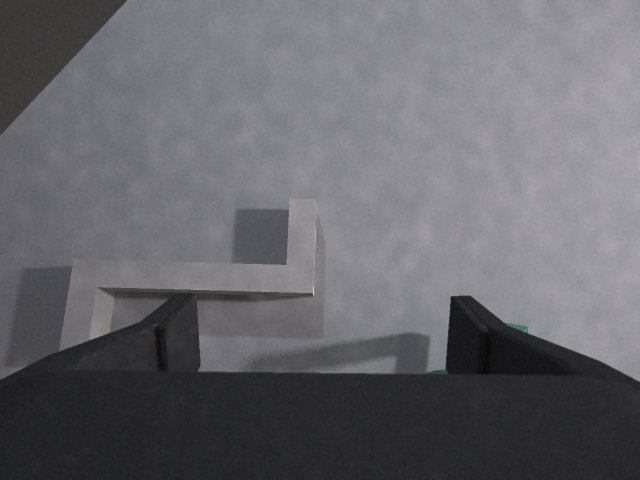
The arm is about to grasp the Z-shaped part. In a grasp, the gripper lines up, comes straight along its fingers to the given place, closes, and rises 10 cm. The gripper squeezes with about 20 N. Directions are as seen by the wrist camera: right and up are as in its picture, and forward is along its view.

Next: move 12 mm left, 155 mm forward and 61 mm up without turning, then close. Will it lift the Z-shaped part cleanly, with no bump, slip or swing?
Yes.

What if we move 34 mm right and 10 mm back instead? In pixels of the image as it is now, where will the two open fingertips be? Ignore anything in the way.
(309, 337) and (578, 339)

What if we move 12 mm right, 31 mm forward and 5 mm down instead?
(253, 324) and (453, 326)

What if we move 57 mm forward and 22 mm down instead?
(236, 352) and (408, 354)

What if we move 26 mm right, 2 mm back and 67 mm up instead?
(283, 109) and (537, 110)
